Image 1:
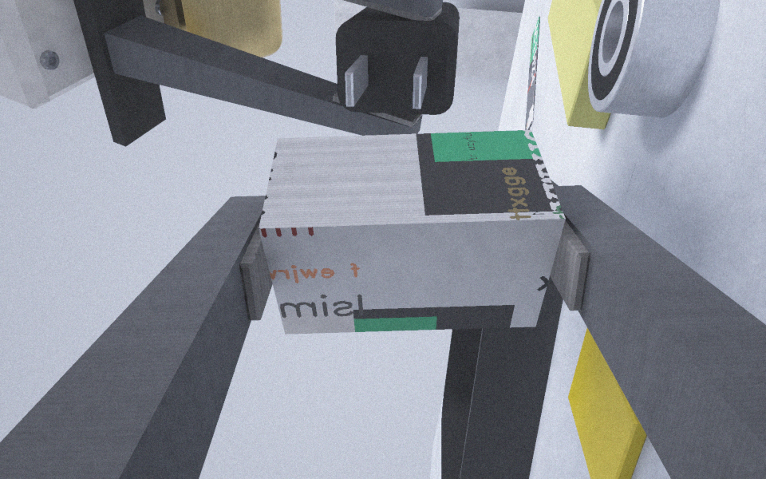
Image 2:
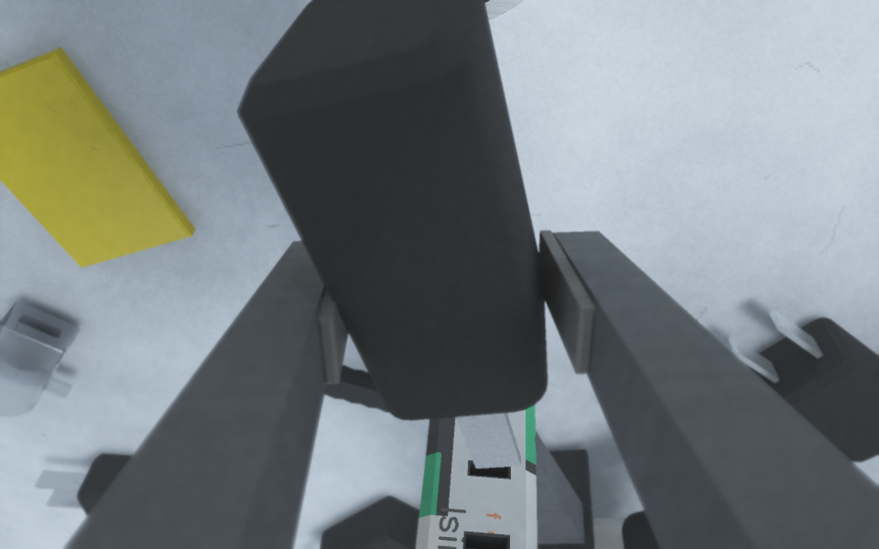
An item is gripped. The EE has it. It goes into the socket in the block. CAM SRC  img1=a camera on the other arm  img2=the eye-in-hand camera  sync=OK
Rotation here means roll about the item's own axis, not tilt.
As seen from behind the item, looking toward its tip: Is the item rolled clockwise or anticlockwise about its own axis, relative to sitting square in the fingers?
Clockwise

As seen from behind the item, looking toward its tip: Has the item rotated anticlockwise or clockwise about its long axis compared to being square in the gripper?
Clockwise
